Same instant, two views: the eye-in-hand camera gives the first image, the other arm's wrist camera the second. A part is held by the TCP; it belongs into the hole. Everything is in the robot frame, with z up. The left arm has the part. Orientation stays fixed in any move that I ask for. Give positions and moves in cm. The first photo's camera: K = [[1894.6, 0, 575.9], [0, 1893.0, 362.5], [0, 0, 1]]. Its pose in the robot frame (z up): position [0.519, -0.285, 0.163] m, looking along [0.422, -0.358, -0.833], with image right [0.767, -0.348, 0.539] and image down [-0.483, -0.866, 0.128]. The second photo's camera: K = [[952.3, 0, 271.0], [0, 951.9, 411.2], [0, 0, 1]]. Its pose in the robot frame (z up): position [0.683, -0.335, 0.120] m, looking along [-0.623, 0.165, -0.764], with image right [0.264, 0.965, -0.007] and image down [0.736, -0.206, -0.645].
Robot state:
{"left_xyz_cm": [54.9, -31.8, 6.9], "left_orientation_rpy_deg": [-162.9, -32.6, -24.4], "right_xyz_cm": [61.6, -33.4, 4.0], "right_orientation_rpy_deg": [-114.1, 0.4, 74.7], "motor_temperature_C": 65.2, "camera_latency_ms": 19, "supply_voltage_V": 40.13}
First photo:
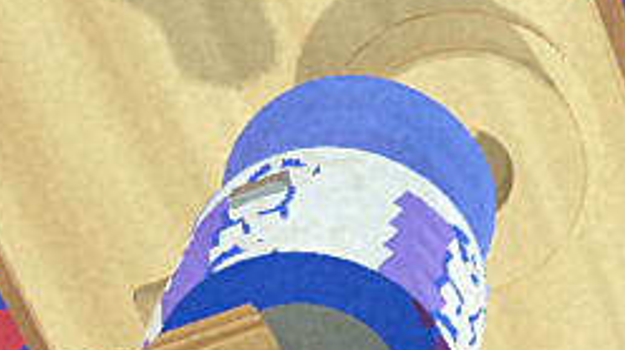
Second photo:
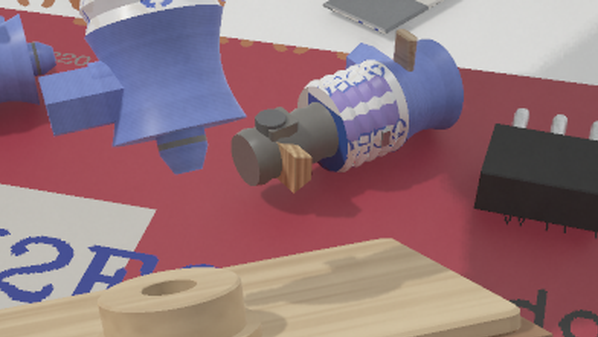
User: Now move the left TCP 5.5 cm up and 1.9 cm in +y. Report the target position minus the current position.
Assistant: [0.0, 1.9, 5.5]
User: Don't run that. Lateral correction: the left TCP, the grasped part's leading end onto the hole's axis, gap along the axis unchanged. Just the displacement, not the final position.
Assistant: [0.5, -0.6, 0.3]
